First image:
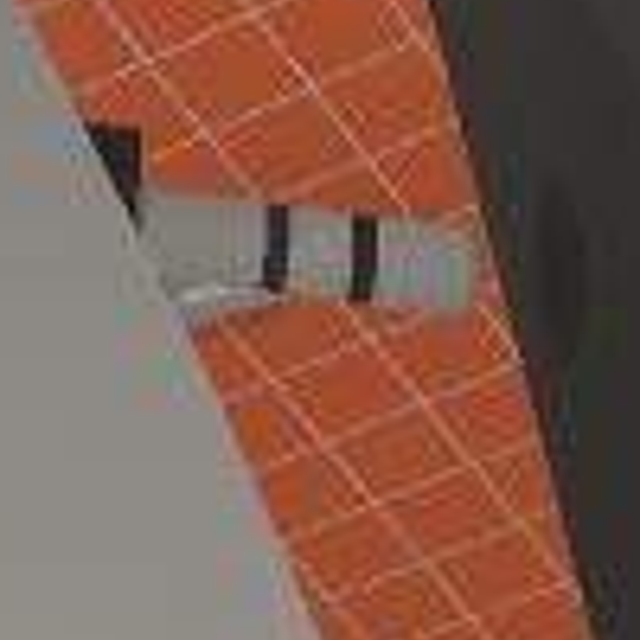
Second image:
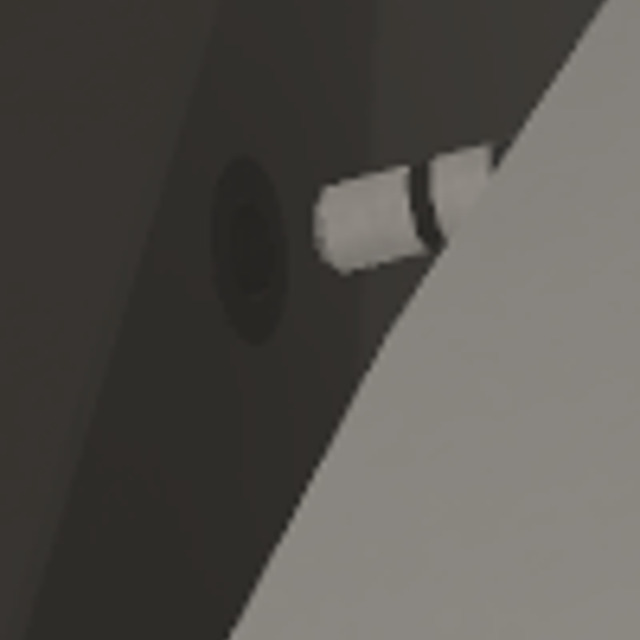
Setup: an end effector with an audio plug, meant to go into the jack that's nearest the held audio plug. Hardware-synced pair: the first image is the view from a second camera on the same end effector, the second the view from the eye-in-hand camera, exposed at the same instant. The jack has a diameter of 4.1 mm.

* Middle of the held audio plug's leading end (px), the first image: (476, 272)
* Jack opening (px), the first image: (558, 271)
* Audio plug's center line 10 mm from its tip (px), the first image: (228, 242)
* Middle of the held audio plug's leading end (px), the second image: (323, 232)
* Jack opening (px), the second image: (249, 249)
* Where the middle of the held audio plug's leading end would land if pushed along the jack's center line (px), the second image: (248, 246)
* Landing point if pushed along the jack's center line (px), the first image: (557, 274)

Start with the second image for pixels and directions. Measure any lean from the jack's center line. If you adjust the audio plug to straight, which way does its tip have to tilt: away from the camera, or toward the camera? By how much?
Away from the camera, 6 degrees

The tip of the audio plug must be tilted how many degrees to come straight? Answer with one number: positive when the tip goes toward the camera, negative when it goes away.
-6°

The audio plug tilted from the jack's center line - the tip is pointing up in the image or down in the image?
Down

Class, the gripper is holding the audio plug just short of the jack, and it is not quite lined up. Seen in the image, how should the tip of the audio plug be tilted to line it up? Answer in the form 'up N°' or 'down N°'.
up 5°

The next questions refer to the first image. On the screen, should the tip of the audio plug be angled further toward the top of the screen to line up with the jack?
Yes

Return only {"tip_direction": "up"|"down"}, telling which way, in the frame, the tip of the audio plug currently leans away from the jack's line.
{"tip_direction": "down"}
